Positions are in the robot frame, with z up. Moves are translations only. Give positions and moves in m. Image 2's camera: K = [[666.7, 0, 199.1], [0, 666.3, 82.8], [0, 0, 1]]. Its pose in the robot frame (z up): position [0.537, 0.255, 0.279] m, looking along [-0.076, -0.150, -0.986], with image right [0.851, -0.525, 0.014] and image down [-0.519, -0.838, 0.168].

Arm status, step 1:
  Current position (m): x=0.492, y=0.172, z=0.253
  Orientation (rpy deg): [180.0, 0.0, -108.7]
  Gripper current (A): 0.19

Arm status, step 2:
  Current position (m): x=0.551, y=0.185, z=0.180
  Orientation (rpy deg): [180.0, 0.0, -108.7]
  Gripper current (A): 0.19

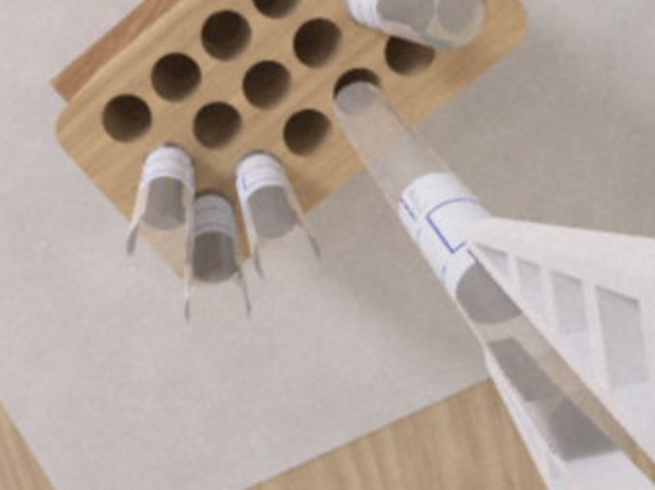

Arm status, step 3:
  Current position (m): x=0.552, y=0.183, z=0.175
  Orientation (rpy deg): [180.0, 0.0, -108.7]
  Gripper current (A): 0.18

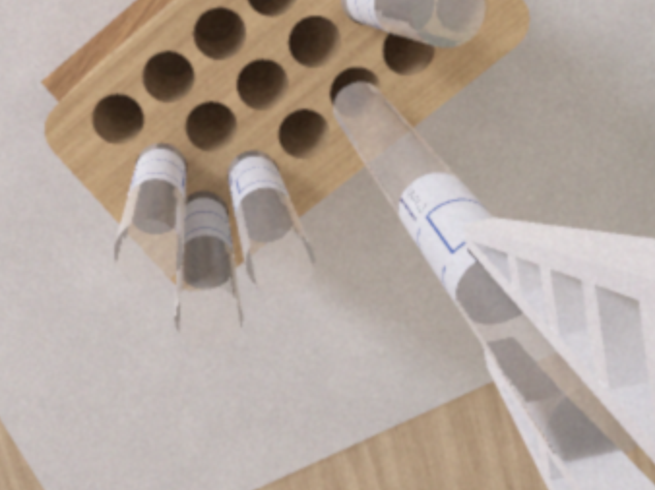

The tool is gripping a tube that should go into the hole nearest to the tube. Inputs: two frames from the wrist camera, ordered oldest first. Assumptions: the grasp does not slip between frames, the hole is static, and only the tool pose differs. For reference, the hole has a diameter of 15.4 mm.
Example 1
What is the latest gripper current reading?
0.18 A
